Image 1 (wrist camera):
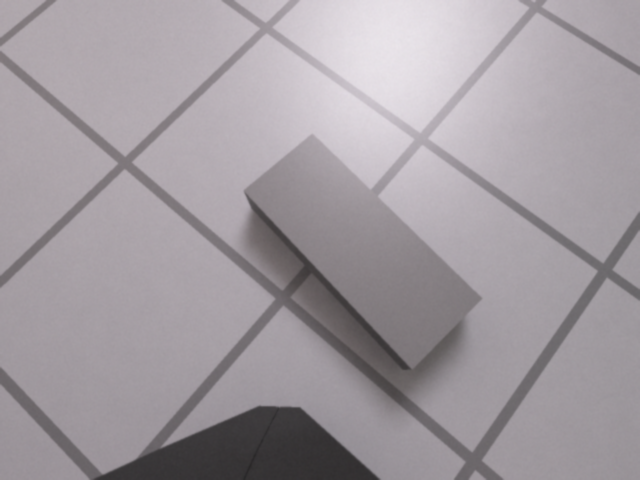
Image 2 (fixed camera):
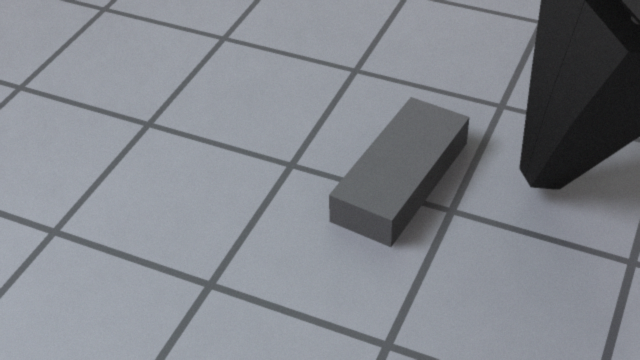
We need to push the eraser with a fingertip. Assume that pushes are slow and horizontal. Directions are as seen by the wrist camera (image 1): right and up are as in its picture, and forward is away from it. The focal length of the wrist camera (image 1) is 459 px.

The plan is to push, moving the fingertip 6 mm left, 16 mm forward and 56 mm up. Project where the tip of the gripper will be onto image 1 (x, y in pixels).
(262, 194)

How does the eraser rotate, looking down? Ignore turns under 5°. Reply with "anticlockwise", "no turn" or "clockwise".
clockwise

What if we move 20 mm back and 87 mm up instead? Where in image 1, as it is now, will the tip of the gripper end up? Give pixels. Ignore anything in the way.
(270, 8)
